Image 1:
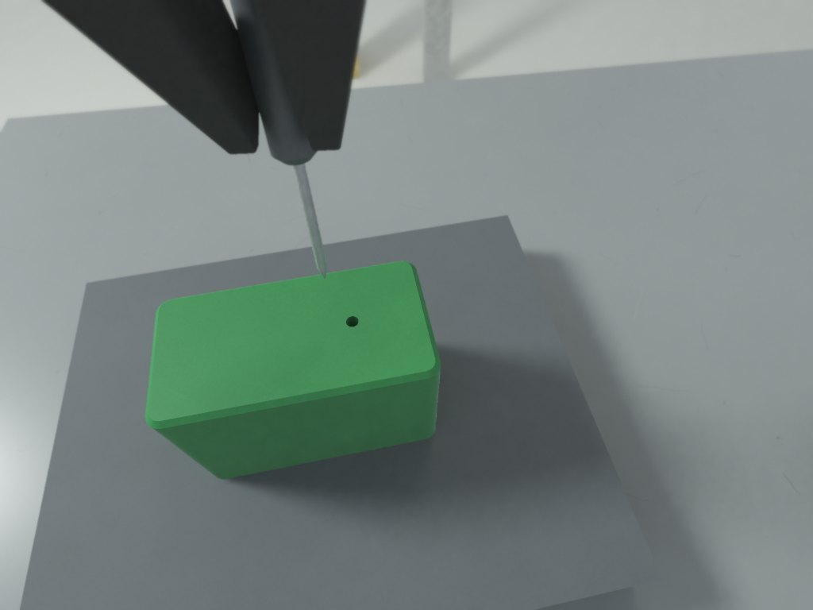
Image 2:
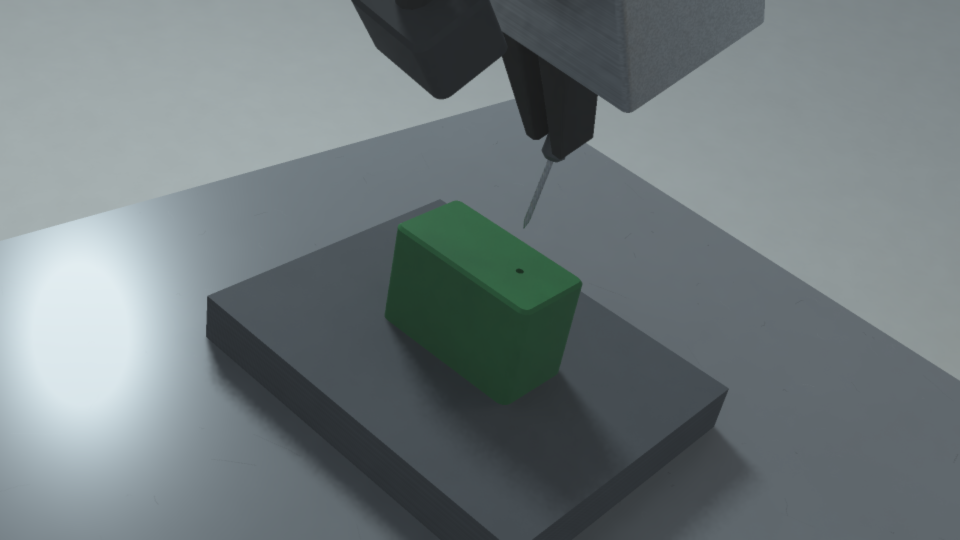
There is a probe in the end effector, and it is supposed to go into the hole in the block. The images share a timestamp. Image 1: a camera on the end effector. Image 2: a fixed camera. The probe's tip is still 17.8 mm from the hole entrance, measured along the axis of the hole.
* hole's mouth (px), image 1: (352, 321)
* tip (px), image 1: (325, 279)
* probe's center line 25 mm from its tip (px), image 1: (304, 187)
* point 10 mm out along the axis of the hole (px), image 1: (348, 301)
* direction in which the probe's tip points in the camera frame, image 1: [0.07, 0.75, 0.66]
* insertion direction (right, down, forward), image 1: [0.02, 0.55, 0.83]
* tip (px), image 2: (523, 228)
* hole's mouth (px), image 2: (519, 271)
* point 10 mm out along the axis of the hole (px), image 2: (524, 251)
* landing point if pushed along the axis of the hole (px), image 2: (515, 264)
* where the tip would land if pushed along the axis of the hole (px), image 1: (335, 317)

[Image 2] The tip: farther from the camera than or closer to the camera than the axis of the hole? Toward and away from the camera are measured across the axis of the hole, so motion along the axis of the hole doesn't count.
farther

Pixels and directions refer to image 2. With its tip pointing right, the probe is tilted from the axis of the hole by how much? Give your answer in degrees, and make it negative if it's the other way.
-8

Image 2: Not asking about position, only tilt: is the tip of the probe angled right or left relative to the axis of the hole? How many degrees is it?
8° left

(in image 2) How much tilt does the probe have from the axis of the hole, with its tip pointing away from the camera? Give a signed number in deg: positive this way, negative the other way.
-13

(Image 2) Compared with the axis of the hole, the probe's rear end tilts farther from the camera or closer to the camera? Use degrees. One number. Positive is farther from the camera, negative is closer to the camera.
+13

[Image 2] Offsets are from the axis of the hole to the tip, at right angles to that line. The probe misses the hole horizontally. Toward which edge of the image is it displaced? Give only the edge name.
left

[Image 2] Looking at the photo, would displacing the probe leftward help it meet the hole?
No
